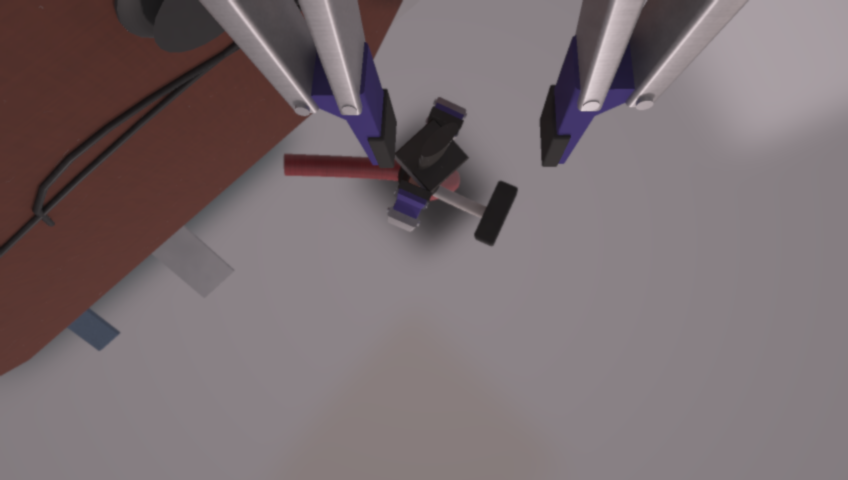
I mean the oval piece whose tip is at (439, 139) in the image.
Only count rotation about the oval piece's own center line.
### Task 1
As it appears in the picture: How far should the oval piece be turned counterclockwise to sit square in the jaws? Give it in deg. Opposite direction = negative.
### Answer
+24
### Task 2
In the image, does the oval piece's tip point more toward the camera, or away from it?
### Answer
Toward
